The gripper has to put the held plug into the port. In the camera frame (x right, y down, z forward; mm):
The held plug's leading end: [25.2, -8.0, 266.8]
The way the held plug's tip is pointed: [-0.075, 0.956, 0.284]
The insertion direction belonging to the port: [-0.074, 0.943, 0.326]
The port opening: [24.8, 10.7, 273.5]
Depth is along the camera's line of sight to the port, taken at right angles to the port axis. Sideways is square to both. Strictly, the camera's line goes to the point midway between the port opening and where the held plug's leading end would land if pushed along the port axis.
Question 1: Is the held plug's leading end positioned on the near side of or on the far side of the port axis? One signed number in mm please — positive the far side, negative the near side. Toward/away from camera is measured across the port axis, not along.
-0.4
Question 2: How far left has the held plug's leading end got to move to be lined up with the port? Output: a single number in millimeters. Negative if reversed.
-1.1
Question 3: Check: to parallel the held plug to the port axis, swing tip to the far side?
yes
